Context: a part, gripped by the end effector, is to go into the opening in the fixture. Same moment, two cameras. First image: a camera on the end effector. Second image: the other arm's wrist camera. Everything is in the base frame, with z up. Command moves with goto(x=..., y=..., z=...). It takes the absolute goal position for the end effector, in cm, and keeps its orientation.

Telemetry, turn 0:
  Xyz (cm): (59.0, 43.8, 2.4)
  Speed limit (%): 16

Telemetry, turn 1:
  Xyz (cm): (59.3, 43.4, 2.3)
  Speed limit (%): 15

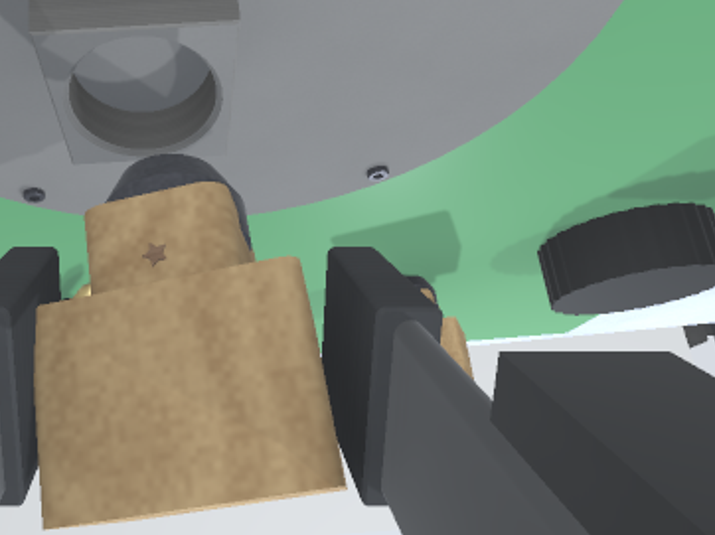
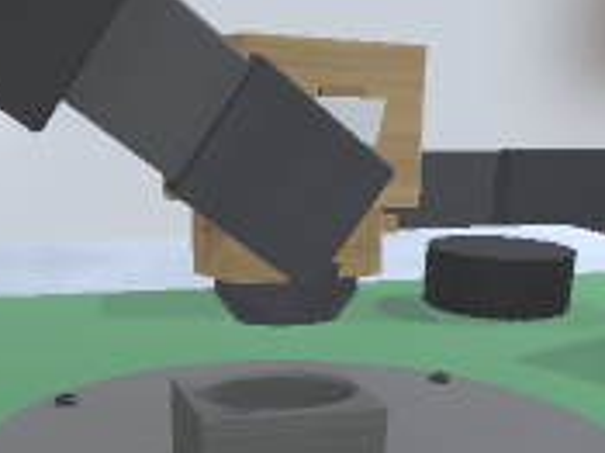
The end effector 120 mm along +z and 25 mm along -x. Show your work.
Now at (59.3, 43.4, 2.3)
Move by (-2.5, 0.0, 12.0)
x: 59.3 - 2.5 = 56.8
y: 43.4 + 0.0 = 43.4
z: 2.3 + 12.0 = 14.3
Answer: goto(x=56.8, y=43.4, z=14.3)
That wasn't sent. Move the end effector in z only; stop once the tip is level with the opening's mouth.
goto(x=59.3, y=43.4, z=0.9)
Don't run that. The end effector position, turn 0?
(59.0, 43.8, 2.4)
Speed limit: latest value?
15%
